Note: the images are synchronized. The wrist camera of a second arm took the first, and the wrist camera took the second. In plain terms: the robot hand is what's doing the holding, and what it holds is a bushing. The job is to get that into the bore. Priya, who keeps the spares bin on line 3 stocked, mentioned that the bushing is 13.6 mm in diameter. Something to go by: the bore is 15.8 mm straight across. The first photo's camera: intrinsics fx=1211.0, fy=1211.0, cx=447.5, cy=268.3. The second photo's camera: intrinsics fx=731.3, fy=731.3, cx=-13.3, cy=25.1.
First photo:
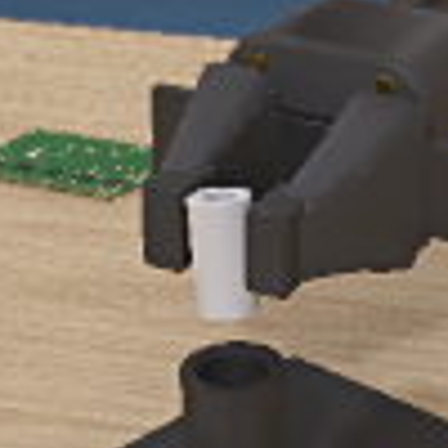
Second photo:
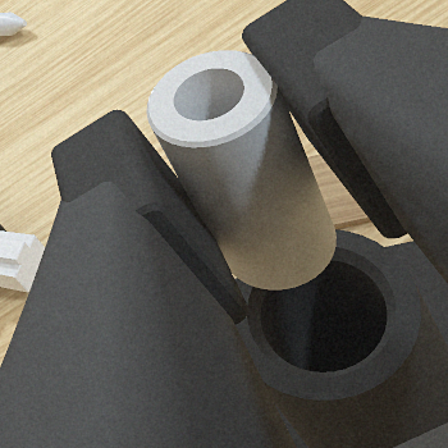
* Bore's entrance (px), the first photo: (233, 366)
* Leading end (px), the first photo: (229, 308)
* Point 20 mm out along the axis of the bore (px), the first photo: (230, 285)
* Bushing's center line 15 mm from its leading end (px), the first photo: (223, 243)
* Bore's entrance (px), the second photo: (317, 307)
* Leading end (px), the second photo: (275, 238)
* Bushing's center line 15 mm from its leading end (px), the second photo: (238, 160)
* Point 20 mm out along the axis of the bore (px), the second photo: (257, 214)
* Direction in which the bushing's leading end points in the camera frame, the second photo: [0.47, 0.73, 0.50]
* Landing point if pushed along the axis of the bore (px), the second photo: (317, 304)
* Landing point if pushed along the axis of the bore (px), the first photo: (232, 366)
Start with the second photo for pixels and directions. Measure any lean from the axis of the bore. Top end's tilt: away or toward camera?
toward
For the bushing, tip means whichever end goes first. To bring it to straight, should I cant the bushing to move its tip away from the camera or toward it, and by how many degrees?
Tip toward the camera, 3°
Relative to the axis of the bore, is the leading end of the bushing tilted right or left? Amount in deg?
5 deg left
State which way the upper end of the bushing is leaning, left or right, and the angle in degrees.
Right, 5 degrees
